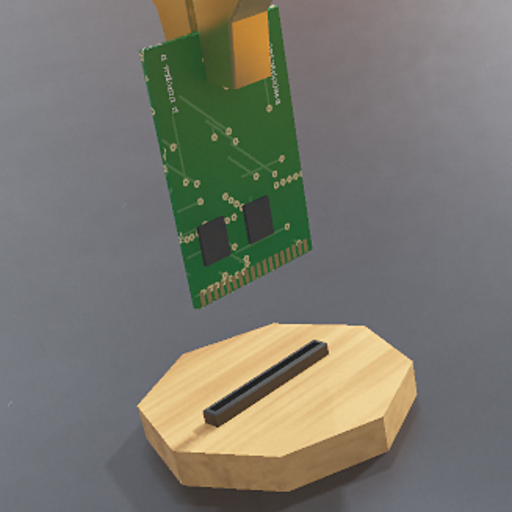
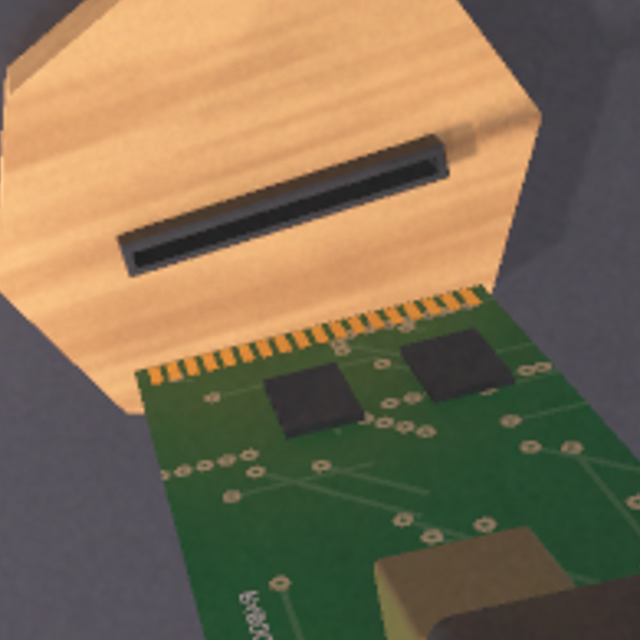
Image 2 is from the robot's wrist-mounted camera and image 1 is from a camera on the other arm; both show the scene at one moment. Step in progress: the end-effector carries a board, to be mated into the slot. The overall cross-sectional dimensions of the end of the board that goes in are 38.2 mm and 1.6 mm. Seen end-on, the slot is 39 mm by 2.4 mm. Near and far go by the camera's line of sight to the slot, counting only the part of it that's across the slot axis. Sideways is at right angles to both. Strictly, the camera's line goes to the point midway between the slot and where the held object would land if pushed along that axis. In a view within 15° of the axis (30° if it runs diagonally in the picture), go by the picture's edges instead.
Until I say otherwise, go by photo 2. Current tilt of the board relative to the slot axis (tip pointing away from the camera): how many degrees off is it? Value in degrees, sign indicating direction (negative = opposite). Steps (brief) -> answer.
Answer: Tip at (305, 333)
30 mm back along its center line: (391, 490)
If it were straight, that would be at (389, 508)
The difference has a component of 14.9 px toward the camera
At about 8.7 px/mm, that's 14.9 / 8.7 = 1.7 mm
Its rear end leans asin(1.7 / 30) = 3° that way, so its tip points away from the camera
Final answer: 3

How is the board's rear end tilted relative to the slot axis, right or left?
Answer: Right

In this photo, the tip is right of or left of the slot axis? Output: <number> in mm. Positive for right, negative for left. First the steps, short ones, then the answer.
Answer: Tip at (305, 333), slot at (283, 214)
Gap along the axis ≈ 25.2 mm
Pushed straight in, it lands at (256, 231)
Its miss has a component of 32.1 px left
Scale that way ≈ 8.12 px/mm
Offset = 32.1 / 8.12 = 4.0 mm
Final answer: -4.0

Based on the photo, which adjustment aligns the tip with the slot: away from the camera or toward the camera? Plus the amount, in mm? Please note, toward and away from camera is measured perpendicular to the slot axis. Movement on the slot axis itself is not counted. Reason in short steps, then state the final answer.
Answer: Photo 2: tip at (305, 333), slot at (283, 214)
Photo 1: tip at (255, 278), slot at (267, 374)
Let g be the gap along the axis, d the offset away from photo 2's camera, and s the offset to the right in photo 2
s ≈ -3.9 mm
In photo 2 it looks 12.8 mm out along the axis: 0.49 g + 0.87 d + 0.02 s = 12.8
In photo 1 it looks 23.9 mm out along the axis: 0.89 g + 0.3 d - 0.36 s = 23.9
Solving: g = 25.0 mm, d = 0.7 mm
Final answer: Toward, 0.7 mm

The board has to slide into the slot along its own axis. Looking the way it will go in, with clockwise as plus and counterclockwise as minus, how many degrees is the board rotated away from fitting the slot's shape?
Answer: +4°

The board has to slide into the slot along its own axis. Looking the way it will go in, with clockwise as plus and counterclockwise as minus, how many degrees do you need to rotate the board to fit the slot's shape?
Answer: -4°
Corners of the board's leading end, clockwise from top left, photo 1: (193, 308), (308, 248), (312, 250), (198, 310)
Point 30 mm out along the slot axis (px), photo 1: (244, 267)
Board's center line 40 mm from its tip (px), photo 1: (228, 121)
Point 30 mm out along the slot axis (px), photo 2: (349, 336)
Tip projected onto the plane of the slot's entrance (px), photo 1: (273, 367)
